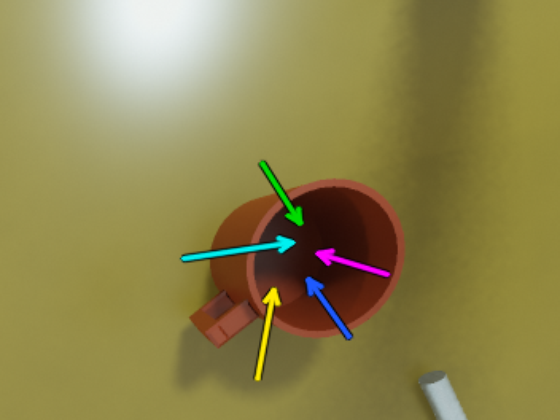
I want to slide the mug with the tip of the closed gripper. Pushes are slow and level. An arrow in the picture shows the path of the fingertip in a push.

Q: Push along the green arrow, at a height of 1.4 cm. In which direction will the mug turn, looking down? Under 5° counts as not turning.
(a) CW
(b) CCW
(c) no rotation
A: a
